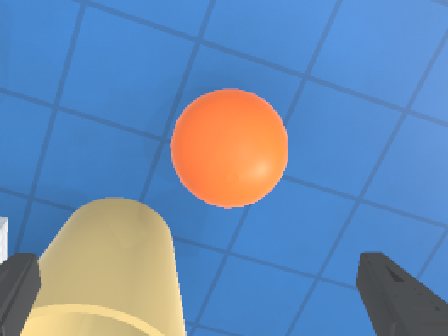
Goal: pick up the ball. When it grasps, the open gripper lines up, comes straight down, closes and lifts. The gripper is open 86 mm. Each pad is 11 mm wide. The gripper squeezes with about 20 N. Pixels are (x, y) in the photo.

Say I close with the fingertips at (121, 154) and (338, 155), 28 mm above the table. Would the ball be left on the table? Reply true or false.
false
